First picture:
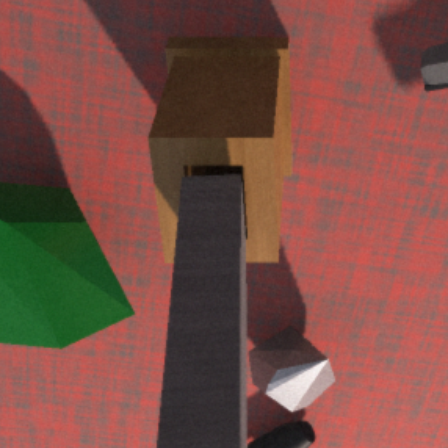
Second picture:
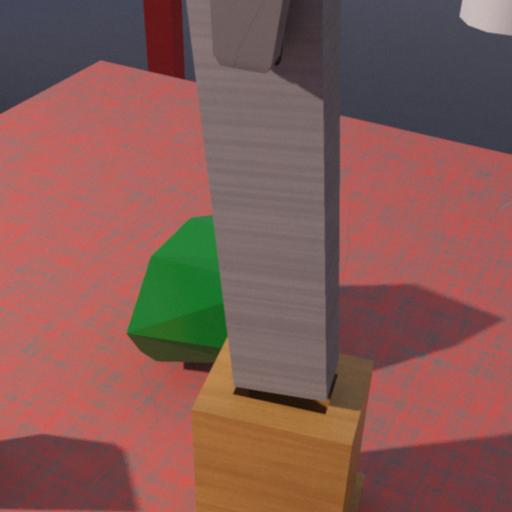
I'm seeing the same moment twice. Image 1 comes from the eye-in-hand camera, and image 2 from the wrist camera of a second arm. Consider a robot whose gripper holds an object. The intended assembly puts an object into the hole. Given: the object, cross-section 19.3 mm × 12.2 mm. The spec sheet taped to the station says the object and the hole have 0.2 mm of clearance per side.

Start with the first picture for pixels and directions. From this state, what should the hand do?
Swing the object's back end 5° left and 3° toward the camera, pivoting on its tip. Then slide it straight in.
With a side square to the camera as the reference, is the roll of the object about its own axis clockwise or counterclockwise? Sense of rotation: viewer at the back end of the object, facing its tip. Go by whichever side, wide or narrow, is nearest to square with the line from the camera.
counterclockwise
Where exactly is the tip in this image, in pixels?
(215, 211)
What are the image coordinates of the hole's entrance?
(216, 203)
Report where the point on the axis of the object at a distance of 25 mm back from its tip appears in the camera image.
(211, 293)
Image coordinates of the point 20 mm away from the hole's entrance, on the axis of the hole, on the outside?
(206, 260)
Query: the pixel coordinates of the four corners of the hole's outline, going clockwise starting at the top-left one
(183, 165), (243, 164), (247, 239), (191, 239)
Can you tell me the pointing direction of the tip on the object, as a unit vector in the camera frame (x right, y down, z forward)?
[-0.10, -0.62, 0.78]
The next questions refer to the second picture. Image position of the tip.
(287, 372)
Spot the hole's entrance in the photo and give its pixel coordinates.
(286, 384)
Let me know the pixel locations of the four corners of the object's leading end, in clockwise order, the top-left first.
(250, 346), (338, 359), (326, 401), (233, 386)
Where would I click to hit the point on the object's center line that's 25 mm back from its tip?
(281, 278)
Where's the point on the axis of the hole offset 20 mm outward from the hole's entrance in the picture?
(290, 308)
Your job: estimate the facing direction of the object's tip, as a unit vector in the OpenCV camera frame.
[0.07, 0.74, 0.67]
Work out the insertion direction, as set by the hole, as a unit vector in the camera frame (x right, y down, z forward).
[-0.02, 0.77, 0.64]
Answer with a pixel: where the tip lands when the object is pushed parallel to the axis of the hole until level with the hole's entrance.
(286, 384)
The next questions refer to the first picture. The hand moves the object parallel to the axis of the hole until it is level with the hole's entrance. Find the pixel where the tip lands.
(216, 203)
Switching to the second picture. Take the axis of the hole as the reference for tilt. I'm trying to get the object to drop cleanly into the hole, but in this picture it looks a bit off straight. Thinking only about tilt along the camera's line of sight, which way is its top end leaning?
Toward the camera
